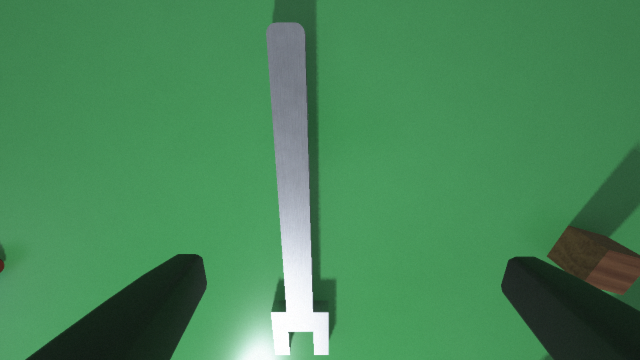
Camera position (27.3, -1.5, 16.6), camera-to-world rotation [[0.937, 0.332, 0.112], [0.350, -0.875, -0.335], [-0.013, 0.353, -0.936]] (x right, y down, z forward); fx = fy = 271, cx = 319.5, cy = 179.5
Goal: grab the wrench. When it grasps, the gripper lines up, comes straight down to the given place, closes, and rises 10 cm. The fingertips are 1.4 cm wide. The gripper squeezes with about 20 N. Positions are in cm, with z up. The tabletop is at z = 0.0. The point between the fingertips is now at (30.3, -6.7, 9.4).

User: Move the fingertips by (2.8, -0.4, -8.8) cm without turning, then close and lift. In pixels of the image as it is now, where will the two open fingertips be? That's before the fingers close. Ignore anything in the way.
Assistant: (302, 197) and (452, 198)

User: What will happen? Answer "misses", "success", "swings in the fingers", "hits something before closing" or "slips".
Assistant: hits something before closing

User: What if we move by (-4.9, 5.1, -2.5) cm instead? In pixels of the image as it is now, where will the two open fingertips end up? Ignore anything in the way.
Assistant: (122, 59) and (416, 59)

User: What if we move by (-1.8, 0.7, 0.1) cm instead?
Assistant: (150, 239) and (468, 241)
